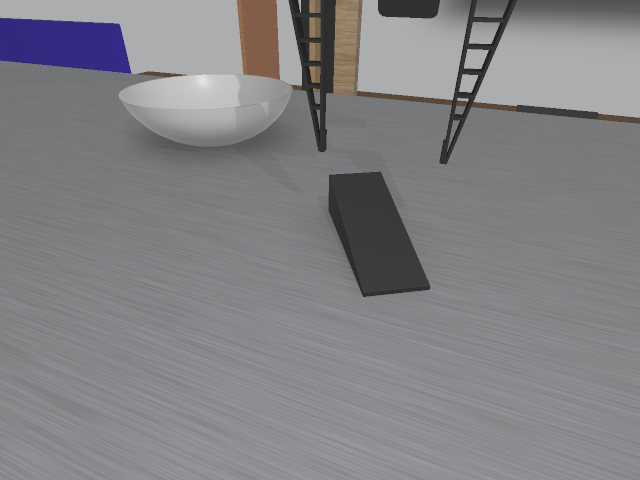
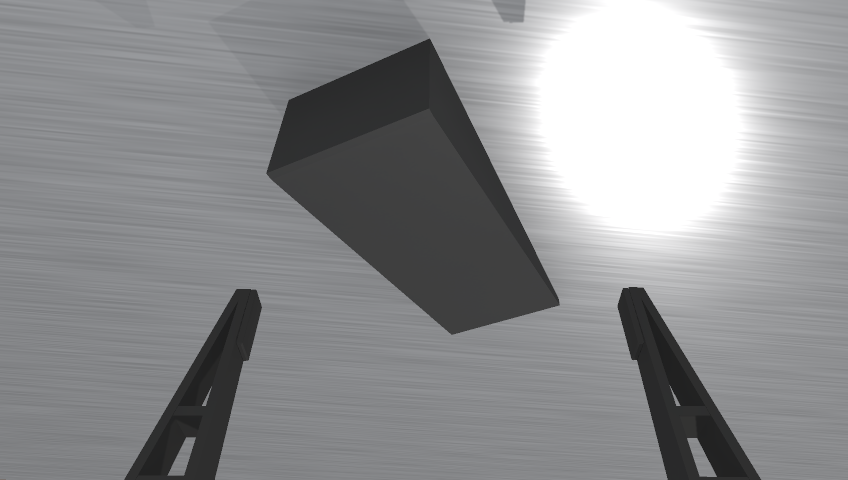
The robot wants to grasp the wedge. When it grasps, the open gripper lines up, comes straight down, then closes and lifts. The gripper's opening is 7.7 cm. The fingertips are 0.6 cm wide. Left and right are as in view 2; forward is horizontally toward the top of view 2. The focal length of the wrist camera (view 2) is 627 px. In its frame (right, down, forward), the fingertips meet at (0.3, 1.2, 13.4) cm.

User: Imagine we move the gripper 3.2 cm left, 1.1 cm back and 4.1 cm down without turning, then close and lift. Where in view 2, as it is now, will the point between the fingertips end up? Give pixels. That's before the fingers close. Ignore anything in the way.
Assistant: (319, 207)

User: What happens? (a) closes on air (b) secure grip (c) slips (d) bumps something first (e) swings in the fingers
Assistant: d

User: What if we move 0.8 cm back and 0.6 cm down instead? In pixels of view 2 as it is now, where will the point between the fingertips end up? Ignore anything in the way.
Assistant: (437, 298)

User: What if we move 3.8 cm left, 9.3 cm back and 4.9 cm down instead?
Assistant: (332, 358)

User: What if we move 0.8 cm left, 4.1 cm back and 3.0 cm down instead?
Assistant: (407, 311)

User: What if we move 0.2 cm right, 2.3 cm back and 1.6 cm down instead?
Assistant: (442, 307)

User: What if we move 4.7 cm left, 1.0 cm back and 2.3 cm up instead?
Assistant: (200, 417)

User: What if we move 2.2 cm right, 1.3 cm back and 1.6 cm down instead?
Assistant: (525, 284)

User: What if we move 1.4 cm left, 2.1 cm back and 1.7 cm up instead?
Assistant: (371, 419)
